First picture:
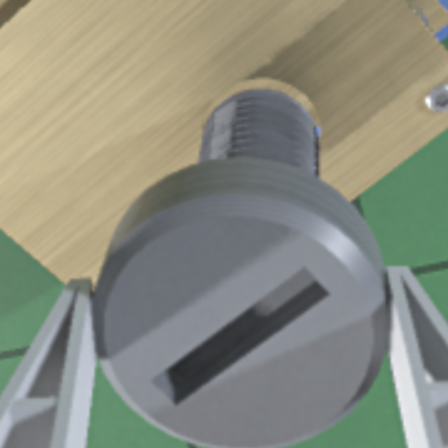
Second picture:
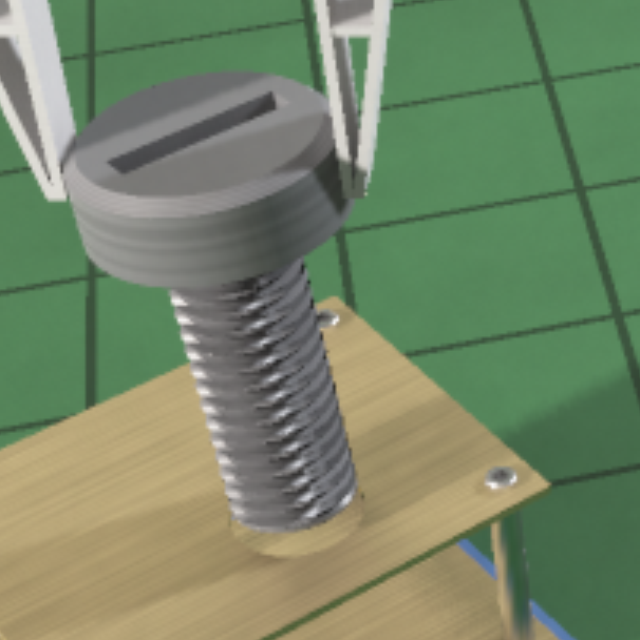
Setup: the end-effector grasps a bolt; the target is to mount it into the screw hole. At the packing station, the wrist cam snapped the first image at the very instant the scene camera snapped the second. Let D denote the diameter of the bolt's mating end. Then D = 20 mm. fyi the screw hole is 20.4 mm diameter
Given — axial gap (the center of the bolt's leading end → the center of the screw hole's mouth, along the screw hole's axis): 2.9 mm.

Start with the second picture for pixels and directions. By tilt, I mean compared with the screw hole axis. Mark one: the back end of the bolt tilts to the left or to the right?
left
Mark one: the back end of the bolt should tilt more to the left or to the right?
right
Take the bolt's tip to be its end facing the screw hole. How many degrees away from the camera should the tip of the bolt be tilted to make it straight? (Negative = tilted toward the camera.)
5°
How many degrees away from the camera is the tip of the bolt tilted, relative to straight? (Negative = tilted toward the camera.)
-5°
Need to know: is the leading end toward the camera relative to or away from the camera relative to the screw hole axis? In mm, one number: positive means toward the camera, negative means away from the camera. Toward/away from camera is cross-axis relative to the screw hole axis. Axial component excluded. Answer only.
0
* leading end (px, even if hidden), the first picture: (261, 141)
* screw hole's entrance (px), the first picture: (261, 134)
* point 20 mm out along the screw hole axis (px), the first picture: (265, 190)
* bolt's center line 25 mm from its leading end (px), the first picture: (254, 204)
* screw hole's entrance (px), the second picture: (297, 510)
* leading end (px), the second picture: (294, 496)
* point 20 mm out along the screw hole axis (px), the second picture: (279, 412)
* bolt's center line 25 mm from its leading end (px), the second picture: (260, 364)
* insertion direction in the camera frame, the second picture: [-0.02, 0.76, 0.64]
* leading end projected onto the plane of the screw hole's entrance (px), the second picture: (297, 509)
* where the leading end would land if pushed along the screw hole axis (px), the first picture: (261, 133)
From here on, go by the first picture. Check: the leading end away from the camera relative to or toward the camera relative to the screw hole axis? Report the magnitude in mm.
0 mm
